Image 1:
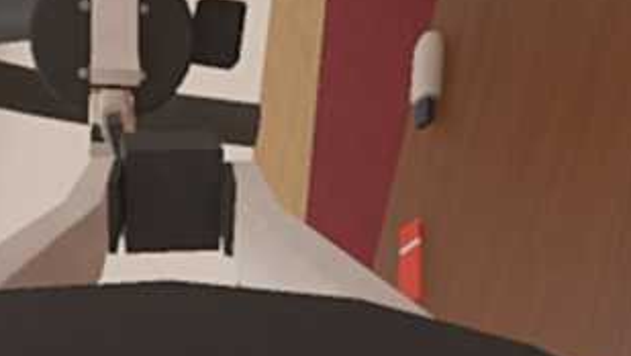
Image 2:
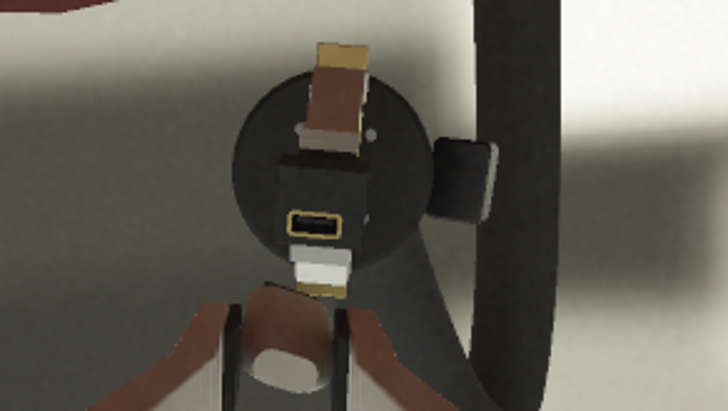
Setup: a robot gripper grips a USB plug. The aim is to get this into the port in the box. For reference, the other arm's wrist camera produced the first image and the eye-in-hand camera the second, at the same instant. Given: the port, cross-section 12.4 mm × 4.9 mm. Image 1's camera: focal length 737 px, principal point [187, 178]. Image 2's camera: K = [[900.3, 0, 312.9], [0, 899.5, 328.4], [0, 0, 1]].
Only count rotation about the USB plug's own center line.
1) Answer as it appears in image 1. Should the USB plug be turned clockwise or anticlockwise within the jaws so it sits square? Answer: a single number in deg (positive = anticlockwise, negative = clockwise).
-16

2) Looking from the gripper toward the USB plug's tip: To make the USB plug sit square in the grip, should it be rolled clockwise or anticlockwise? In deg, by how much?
16 degrees anticlockwise

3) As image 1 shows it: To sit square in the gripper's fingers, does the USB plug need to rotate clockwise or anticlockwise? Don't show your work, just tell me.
Clockwise

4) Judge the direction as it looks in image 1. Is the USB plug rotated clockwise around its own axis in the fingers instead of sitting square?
No

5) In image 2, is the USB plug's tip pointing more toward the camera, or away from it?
Away
